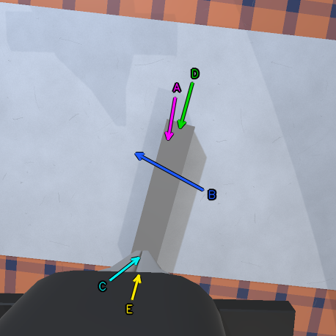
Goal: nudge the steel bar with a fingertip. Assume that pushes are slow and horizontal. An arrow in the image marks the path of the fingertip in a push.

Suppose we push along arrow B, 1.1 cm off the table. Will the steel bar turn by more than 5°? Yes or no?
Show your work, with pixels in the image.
The push goes from (202, 189) to (136, 153).
In the image, it goes mostly left.
The center of mass is at (158, 205).
The push's line passes above the center of mass.
Pushing left, above the center of mass, turns it counterclockwise.
Answer: Yes
